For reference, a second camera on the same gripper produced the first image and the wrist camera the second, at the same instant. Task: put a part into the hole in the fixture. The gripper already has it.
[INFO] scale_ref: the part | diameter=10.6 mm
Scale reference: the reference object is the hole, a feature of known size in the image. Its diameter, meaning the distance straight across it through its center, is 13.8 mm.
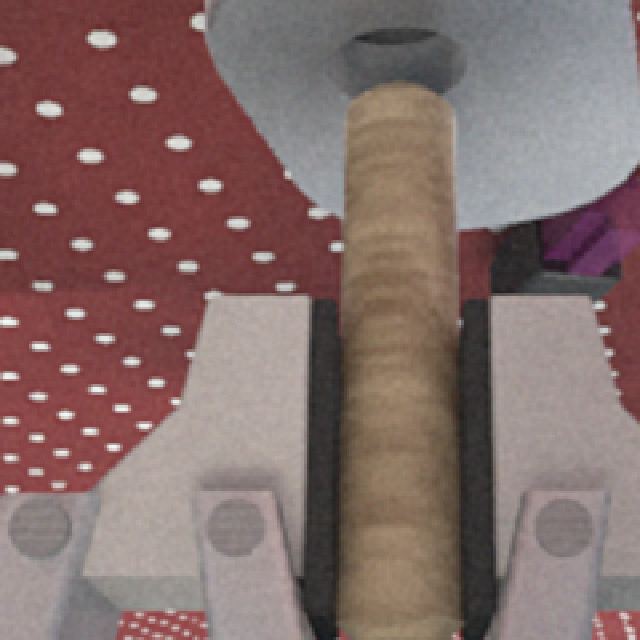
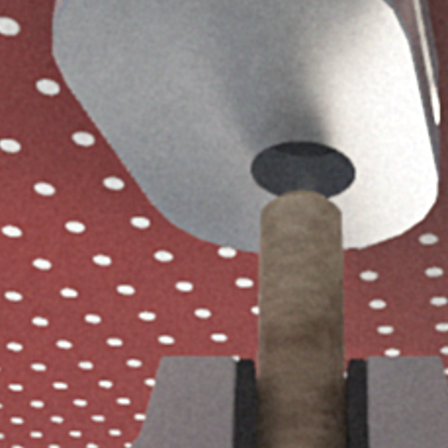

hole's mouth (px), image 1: [397, 68]
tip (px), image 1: [399, 102]
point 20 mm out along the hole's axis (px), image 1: [406, 253]
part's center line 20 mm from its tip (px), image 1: [399, 292]
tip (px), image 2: [301, 205]
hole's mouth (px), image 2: [303, 172]
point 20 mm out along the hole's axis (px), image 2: [296, 310]
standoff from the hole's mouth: 4 mm
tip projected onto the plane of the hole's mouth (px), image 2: [302, 176]
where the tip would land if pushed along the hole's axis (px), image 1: [397, 62]

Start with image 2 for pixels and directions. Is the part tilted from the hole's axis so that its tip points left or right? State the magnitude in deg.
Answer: 3° left

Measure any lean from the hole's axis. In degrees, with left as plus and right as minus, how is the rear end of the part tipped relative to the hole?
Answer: -3°

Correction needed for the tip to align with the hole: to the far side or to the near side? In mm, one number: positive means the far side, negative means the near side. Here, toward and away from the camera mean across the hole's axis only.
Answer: -1
